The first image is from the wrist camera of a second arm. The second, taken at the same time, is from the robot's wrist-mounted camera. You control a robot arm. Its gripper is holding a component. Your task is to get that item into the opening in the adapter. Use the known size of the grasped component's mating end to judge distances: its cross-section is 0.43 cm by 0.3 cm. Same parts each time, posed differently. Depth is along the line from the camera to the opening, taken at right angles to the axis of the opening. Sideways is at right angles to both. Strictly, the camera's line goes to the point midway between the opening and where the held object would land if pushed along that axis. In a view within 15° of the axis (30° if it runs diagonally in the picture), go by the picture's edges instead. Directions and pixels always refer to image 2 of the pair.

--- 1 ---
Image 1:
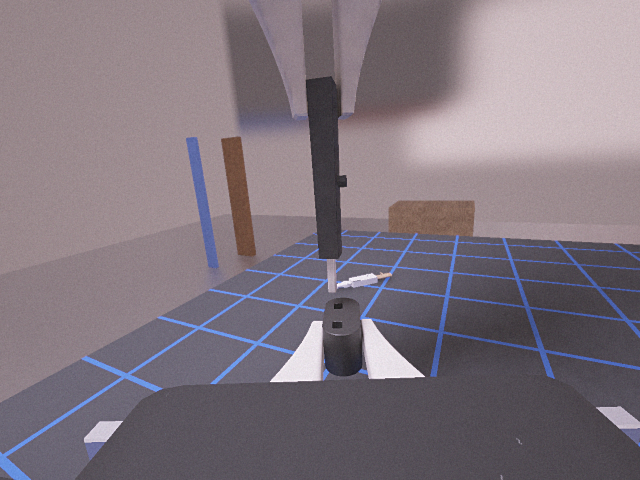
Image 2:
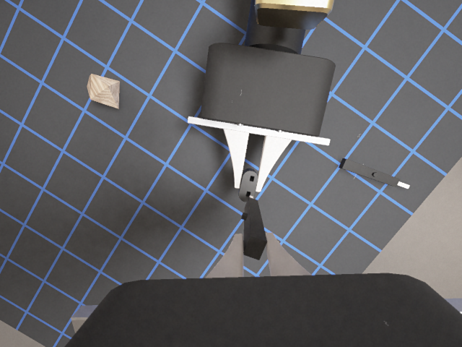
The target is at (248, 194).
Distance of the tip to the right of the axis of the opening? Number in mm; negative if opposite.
+1.5

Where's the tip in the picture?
(250, 197)

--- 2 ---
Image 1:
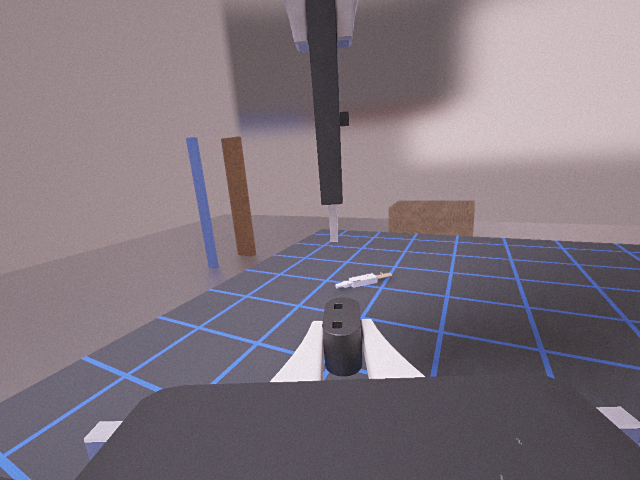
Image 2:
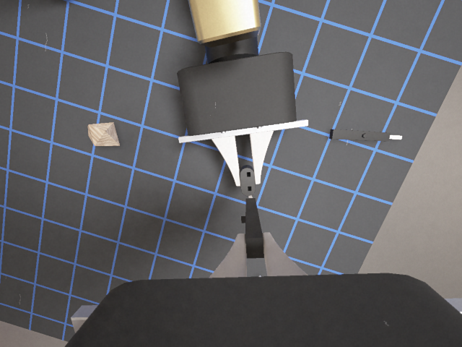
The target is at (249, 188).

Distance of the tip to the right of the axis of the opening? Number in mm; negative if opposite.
0.0

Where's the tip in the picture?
(250, 197)

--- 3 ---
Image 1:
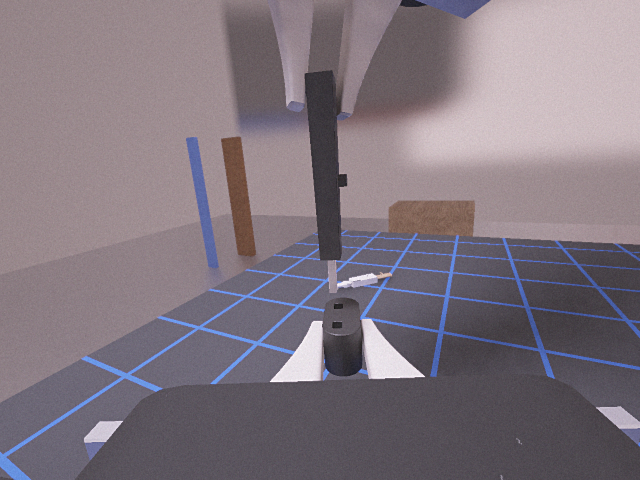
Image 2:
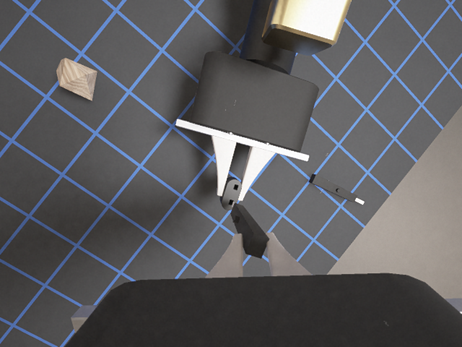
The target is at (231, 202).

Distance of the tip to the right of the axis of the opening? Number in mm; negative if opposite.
+1.3

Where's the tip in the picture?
(233, 204)

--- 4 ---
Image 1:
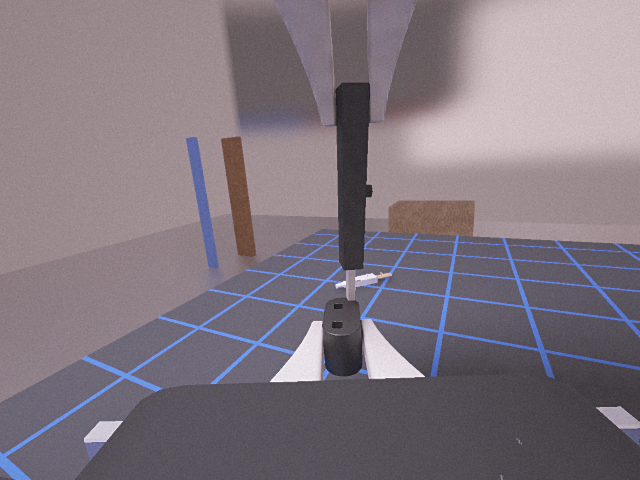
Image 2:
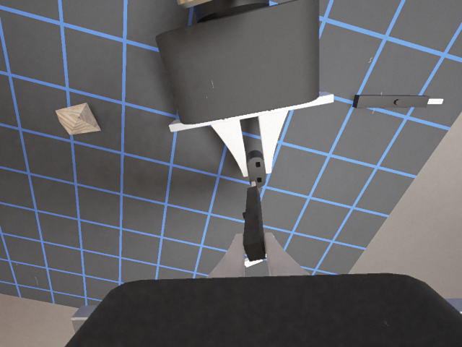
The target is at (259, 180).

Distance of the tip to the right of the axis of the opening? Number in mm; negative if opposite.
-5.4

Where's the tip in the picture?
(253, 183)
